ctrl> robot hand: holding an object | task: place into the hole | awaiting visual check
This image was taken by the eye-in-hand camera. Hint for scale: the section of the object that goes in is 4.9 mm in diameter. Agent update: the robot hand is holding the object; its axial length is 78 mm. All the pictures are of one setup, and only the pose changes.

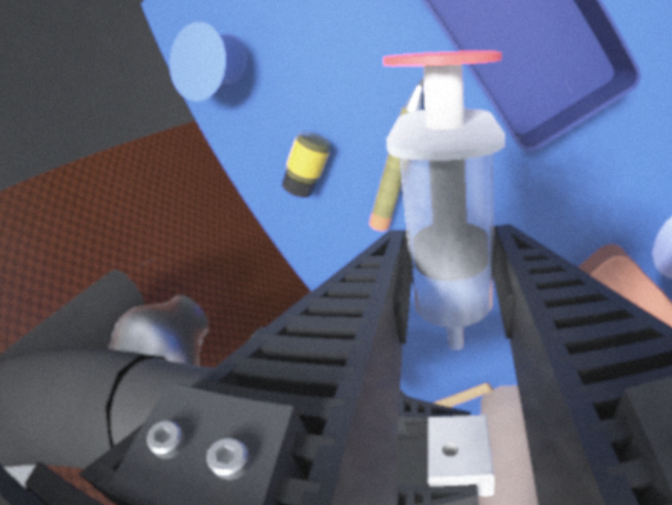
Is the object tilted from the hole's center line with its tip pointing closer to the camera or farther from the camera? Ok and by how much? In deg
0°
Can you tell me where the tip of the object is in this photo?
(456, 345)

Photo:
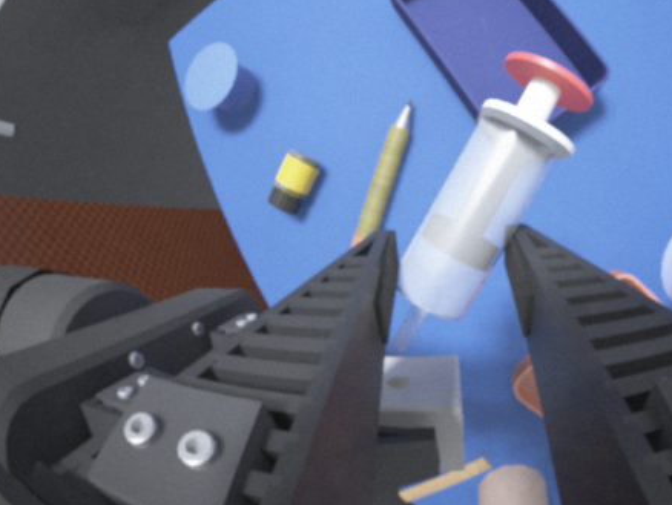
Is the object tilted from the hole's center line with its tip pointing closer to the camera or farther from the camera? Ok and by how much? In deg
farther, 9°
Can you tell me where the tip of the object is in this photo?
(397, 347)

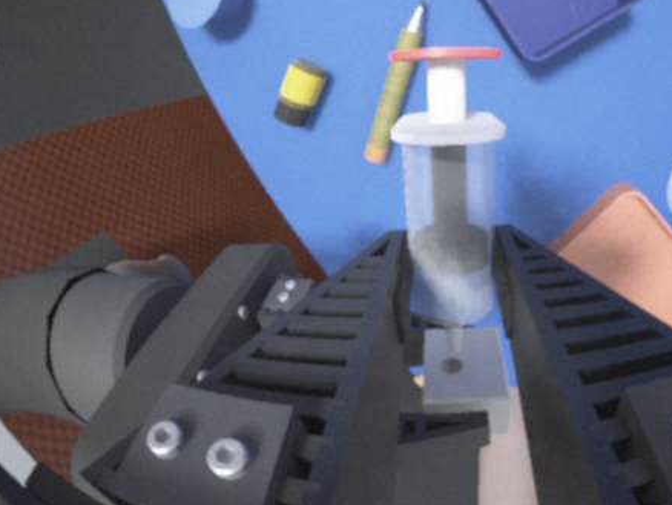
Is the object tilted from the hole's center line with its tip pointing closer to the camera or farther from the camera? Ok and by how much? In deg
closer, 4°
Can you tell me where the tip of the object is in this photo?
(454, 349)

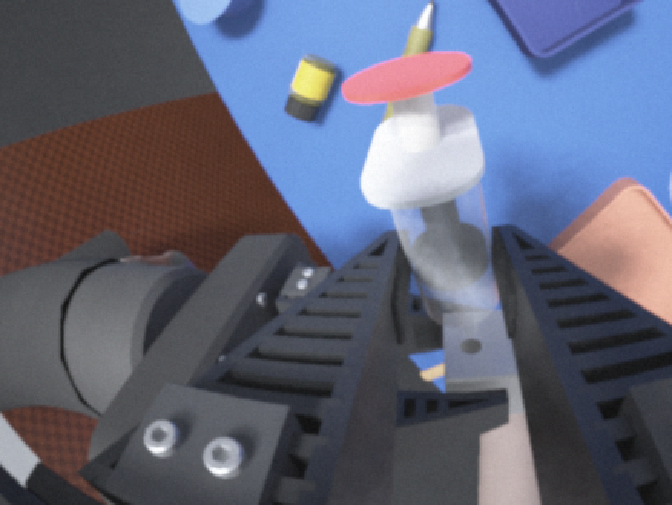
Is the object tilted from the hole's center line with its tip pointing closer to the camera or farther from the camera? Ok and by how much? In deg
farther, 11°
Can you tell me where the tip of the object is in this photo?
(470, 332)

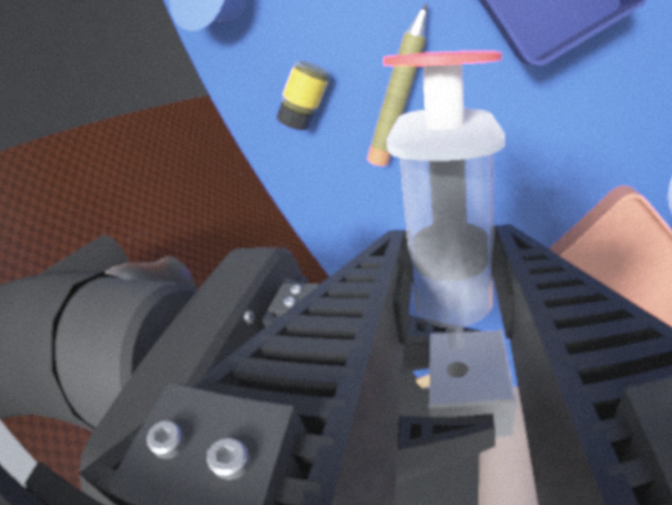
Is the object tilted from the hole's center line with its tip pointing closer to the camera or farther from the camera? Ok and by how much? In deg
0°
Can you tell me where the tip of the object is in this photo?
(456, 345)

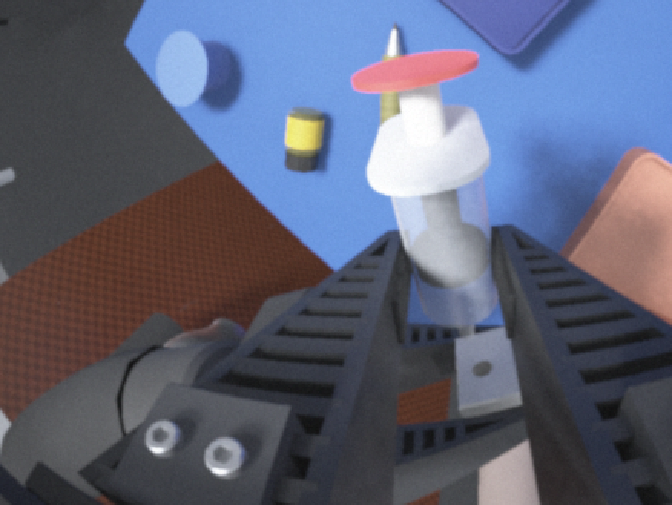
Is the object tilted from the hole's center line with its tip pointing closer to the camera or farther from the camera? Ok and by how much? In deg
farther, 10°
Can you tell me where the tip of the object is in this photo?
(467, 335)

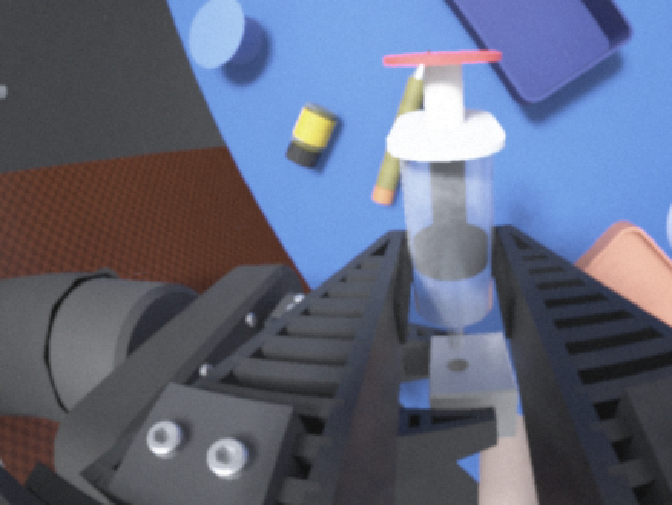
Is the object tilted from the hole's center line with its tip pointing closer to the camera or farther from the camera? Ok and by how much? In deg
farther, 10°
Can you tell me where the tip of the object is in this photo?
(456, 345)

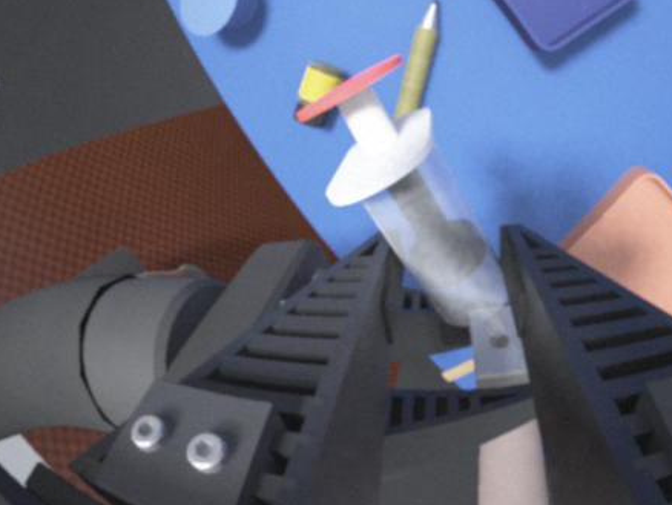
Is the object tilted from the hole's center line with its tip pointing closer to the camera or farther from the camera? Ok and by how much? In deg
farther, 6°
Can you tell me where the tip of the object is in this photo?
(498, 332)
